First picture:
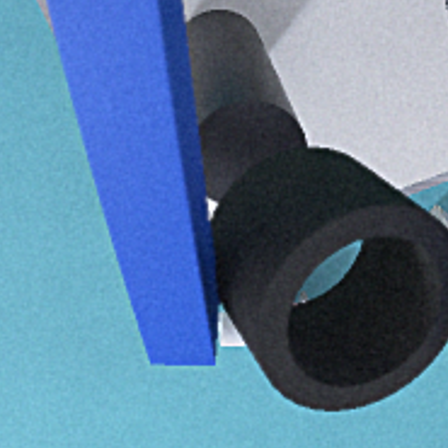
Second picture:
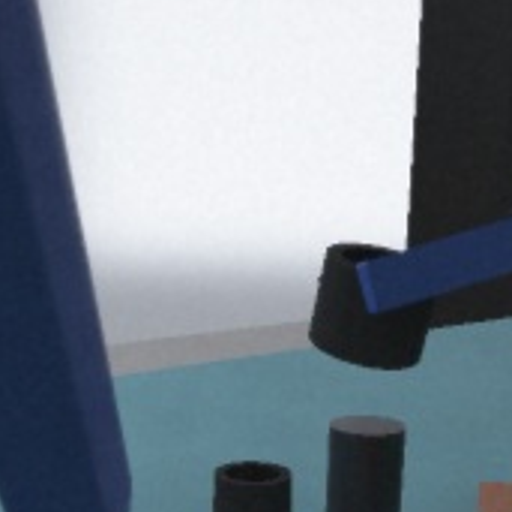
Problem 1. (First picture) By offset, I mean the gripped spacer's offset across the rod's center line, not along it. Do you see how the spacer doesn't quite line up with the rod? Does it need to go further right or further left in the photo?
It needs to go further left.

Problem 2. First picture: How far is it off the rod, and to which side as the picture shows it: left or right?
3.6 mm to the right

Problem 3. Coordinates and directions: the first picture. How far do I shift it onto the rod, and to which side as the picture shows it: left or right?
3.6 mm to the left

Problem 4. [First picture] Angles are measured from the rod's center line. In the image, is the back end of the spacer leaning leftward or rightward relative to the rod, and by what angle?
Rightward, 13.2°

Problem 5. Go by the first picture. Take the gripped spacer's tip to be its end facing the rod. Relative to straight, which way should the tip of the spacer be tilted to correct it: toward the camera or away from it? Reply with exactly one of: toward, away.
toward

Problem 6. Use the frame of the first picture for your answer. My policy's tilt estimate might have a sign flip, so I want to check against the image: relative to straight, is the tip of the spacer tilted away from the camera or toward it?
The tip is tilted away from the camera.

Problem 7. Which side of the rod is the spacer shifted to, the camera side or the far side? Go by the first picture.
The far side, 4.2 mm.
